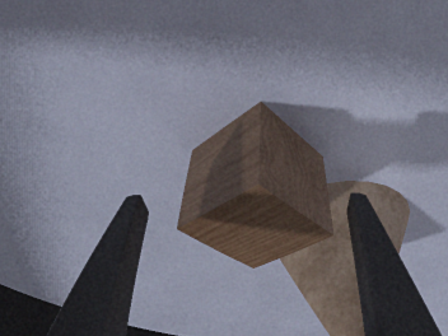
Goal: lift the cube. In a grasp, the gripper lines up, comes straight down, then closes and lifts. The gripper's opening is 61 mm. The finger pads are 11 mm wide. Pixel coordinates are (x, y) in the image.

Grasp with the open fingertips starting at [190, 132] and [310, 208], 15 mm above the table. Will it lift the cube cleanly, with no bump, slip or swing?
Yes
